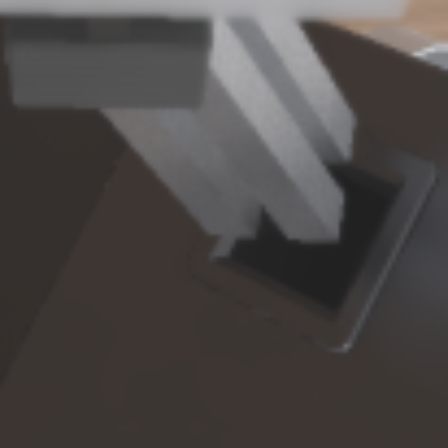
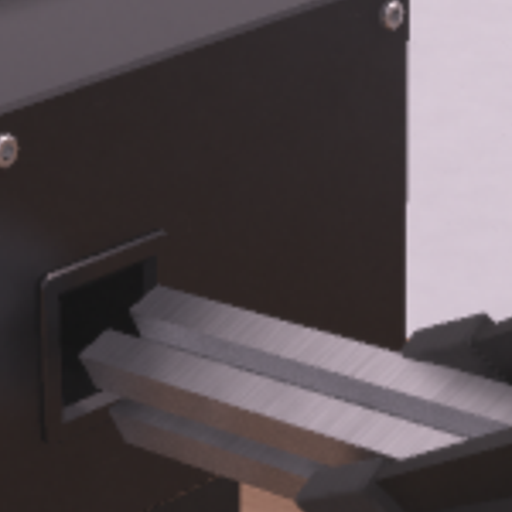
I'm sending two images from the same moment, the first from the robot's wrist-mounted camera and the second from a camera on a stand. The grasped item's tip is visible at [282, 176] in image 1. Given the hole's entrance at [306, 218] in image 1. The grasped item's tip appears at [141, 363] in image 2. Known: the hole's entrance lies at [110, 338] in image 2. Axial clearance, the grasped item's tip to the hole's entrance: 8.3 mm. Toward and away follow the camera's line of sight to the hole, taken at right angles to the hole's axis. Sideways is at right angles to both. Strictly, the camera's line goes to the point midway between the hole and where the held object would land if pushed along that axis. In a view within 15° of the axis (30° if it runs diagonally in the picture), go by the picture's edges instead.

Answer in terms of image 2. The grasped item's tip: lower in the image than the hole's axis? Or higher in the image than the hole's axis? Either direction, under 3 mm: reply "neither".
neither

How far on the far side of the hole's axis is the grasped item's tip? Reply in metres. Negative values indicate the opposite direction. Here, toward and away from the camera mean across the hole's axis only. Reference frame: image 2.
-0.0019

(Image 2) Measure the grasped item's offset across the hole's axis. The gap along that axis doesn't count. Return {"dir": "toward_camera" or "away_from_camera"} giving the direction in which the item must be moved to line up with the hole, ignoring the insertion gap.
{"dir": "away_from_camera"}

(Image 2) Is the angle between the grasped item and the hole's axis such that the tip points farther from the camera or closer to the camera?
farther

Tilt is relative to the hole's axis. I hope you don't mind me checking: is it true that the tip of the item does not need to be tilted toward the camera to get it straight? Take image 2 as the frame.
No

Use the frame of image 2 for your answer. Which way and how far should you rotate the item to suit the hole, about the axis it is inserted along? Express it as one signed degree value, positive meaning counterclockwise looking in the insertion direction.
-23°

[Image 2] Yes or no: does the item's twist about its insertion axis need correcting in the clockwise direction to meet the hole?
Yes

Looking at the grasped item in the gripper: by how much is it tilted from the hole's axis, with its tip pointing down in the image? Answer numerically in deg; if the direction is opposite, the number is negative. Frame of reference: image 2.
1

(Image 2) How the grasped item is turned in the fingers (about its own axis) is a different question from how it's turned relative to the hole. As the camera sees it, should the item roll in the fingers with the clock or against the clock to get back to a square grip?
against the clock

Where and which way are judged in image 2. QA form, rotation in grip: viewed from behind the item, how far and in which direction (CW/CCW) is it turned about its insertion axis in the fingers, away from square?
8° CW

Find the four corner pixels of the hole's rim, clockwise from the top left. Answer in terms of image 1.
[284, 133], [394, 182], [330, 308], [222, 253]

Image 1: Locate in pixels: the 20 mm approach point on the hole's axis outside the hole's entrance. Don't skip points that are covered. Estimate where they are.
[228, 167]

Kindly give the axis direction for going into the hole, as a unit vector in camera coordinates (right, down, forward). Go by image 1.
[0.50, 0.38, 0.78]

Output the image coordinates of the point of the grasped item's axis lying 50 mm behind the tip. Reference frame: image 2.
[394, 444]

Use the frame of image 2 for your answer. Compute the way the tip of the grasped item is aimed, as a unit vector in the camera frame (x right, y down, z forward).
[-0.62, -0.18, 0.77]

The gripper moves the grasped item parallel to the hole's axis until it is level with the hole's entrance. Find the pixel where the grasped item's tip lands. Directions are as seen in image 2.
[96, 347]

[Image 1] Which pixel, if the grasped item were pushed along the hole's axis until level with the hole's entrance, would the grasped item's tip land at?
[313, 197]
